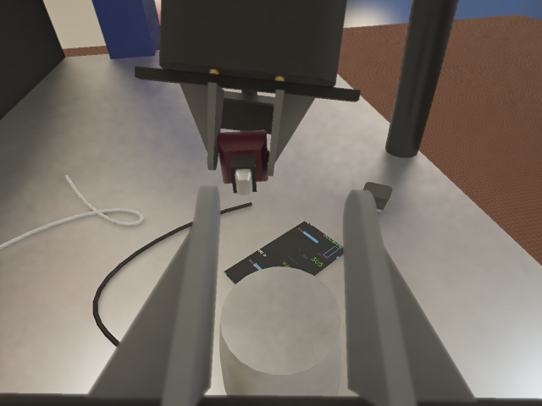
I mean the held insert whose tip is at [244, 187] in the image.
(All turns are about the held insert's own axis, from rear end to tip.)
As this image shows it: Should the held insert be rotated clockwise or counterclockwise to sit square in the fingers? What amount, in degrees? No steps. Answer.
6.8 degrees clockwise
